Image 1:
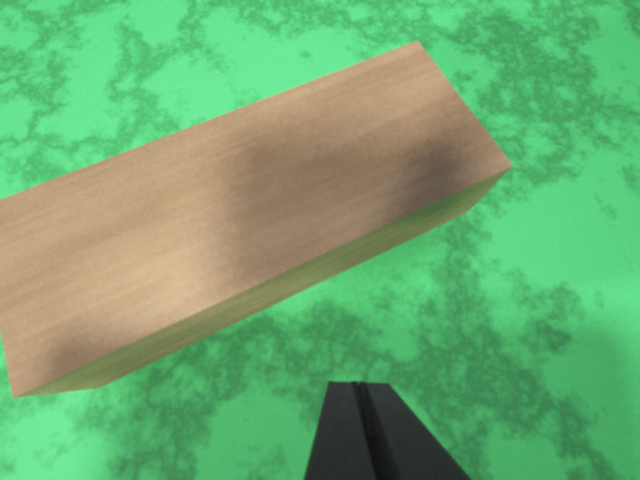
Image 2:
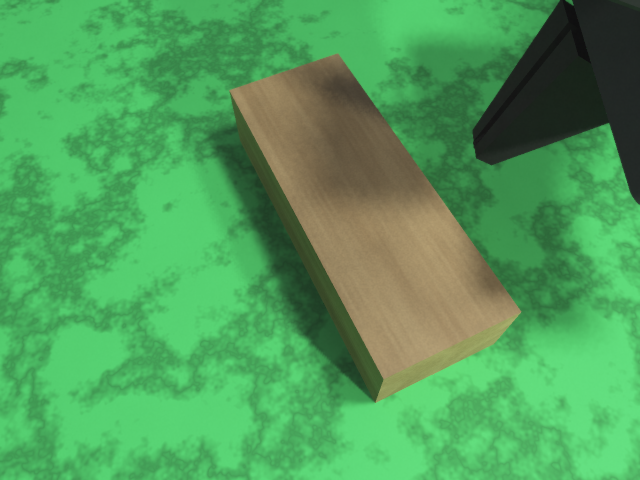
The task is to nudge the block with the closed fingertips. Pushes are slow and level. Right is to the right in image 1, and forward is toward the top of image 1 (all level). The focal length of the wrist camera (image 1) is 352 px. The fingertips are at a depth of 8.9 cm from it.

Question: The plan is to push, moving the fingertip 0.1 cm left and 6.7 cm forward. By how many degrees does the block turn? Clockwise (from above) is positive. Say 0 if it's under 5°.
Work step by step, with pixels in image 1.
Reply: The push goes from (357, 395) to (348, 164).
In image 1, it goes mostly up.
The center of mass is at (261, 210). Projected to the push's height, it's at (259, 204).
The push's line passes right of the center of mass.
Pushing up, right of the center of mass, turns it counterclockwise.
Answer: -25
